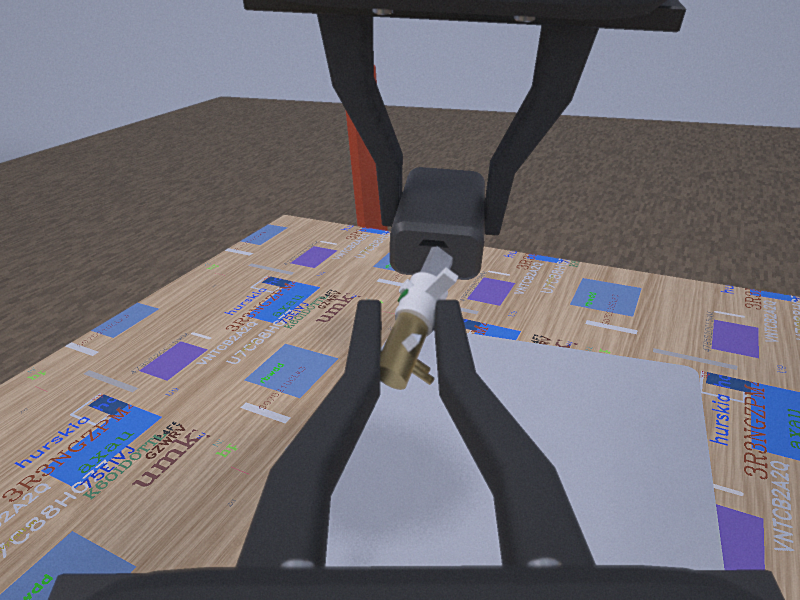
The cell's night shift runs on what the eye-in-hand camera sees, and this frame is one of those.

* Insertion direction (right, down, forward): [0.13, -0.55, 0.83]
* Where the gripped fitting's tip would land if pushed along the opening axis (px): [444, 244]

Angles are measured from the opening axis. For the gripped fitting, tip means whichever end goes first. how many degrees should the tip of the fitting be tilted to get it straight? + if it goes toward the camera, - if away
-9°

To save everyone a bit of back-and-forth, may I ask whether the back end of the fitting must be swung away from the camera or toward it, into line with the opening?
Toward

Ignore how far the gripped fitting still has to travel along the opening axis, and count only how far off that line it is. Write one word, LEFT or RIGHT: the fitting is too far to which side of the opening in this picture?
RIGHT

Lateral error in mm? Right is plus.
3.4 mm
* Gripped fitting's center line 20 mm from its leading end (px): [425, 296]
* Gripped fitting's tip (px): [443, 253]

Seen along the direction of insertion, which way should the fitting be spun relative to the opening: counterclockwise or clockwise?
It should be spun counterclockwise.

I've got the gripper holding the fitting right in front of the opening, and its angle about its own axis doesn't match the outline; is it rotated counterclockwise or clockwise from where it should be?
It's rotated 33° clockwise from where it should be.
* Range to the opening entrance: 17.3 cm
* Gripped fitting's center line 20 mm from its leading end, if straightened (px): [438, 289]

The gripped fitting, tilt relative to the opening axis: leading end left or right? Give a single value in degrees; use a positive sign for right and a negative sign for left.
10

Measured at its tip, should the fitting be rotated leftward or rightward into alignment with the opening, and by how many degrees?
Leftward, 10°
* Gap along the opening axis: 5.6 mm
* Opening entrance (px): [433, 243]
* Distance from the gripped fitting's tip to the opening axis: 3.4 mm
